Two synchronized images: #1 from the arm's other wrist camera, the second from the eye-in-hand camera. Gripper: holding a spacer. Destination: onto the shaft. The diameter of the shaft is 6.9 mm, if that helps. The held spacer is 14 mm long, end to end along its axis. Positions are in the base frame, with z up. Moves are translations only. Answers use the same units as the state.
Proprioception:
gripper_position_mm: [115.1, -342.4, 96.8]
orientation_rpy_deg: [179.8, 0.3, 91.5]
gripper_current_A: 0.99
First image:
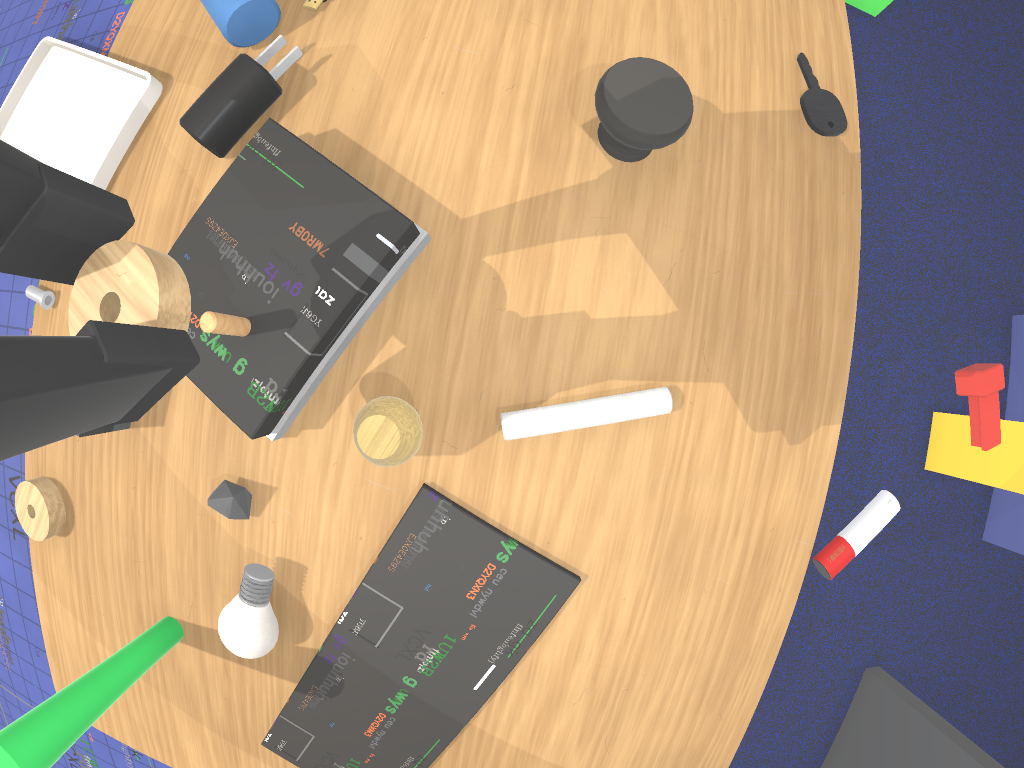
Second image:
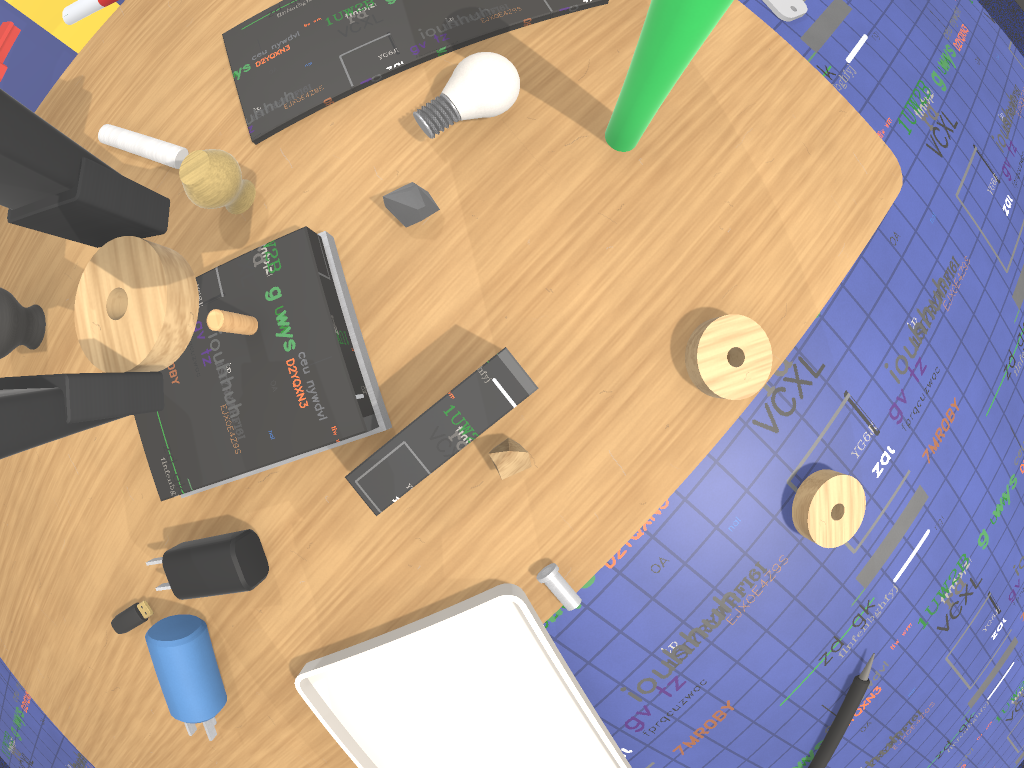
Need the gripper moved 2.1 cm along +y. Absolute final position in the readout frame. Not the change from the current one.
[115.1, -321.4, 96.8]
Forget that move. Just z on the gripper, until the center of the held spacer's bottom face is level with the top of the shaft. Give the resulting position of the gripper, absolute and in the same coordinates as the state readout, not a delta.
[115.1, -342.4, 63.4]
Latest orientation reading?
[179.8, 0.3, 91.5]
